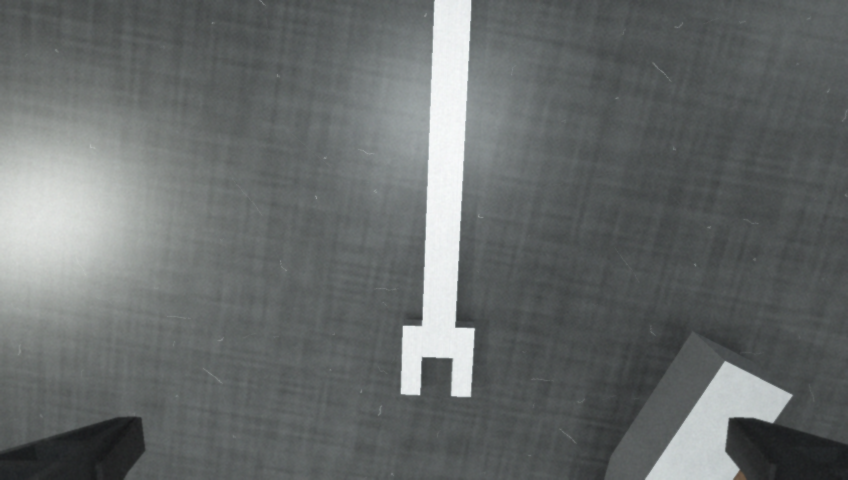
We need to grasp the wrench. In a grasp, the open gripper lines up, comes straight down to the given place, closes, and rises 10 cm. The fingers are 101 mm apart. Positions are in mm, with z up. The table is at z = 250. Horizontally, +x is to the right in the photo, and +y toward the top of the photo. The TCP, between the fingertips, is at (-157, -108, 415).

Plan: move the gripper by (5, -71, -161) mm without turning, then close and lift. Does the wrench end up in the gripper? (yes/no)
yes
